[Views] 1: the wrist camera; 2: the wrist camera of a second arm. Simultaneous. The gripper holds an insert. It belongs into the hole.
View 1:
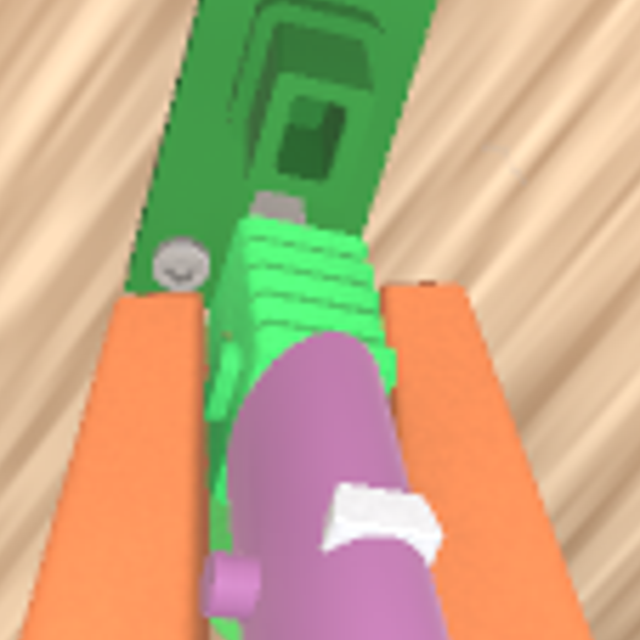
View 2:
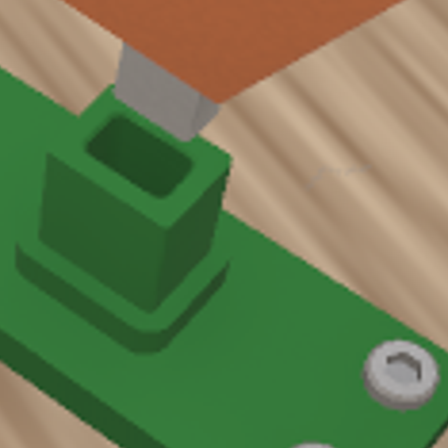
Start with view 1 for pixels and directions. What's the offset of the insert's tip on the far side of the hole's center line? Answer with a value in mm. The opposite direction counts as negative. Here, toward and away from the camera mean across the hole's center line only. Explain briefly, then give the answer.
View 1: tip at [268, 227], hole at [310, 141]
View 2: tip at [164, 105], hole at [139, 153]
Let g be the gap along the axis, d the offset away from view 1's camera, and s the offset to the right in view 1
s ≈ -4.5 mm
In view 1 it looks 7.6 mm out along the axis: 0.44 g + 0.9 d + 0.03 s = 7.6
In view 2 it looks 4.1 mm out along the axis: 0.61 g - 0.15 d + 0.78 s = 4.1
Solving: g = 13.0 mm, d = 2.2 mm
So: +2.2
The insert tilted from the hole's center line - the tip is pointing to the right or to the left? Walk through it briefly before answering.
Tip at [268, 227]
50 mm back along its center line: [335, 621]
If it were straight, that would be at [280, 615]
The difference has a component of 54.9 px to the right
At about 15.89 px/mm, that's 54.9 / 15.89 = 3.5 mm
Its tail end leans asin(3.5 / 50) = 4° that way, so its tip points to the left
So: left
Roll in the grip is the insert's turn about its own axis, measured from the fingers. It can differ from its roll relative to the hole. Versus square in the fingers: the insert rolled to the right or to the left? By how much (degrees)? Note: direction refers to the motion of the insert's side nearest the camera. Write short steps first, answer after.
Across its tip, its midline runs from [245, 223] to [291, 232]
Square in the fingers, that would run from [244, 229] to [292, 225]
So it's rolled about 18° to the right
So: right, 18°
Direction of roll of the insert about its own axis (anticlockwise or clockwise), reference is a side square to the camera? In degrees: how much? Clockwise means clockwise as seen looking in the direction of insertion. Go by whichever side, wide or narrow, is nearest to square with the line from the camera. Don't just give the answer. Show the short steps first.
Across its tip, its midline runs from [245, 223] to [291, 232]
Square to the camera, that would run from [245, 231] to [291, 223]
So it's rolled about 24° clockwise
So: clockwise, 24°
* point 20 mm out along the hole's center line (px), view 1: [319, 240]
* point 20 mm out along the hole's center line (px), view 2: [166, 1]
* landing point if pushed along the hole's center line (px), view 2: [147, 200]
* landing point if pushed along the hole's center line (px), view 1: [266, 164]
